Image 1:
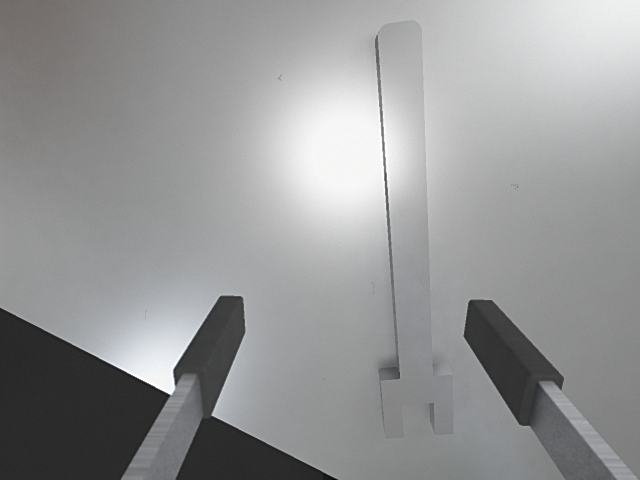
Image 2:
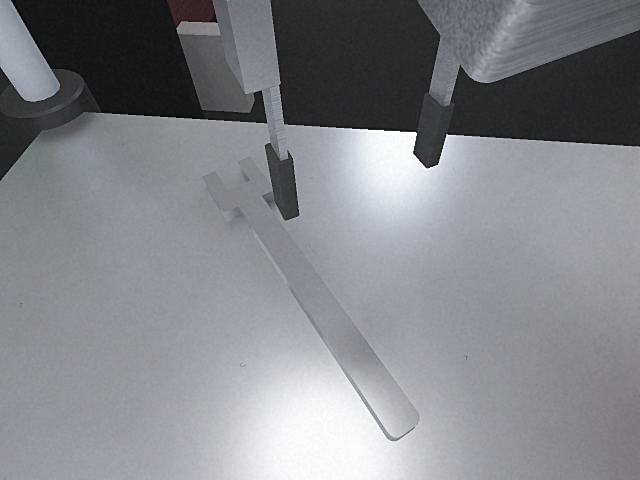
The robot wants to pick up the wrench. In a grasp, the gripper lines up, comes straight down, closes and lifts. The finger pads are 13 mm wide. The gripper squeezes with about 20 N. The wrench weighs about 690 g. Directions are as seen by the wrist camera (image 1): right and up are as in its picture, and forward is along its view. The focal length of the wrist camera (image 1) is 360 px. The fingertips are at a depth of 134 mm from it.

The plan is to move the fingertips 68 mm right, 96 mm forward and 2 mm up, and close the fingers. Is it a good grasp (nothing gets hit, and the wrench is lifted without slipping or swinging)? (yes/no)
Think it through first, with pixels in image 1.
Open fingertips: (381, 281) and (511, 283)
Their height above the table: 7 mm
Way in: clear.
The fingers overlap it by 6 mm from their tips.
Width at the pads: 22 mm
Once gripped, the pads press on it head-on.
Weight: about 690 g
Center of mass: (409, 280), 1 mm horizontally from the middle of where it's gripped
The pads can hold that.
Answer: yes
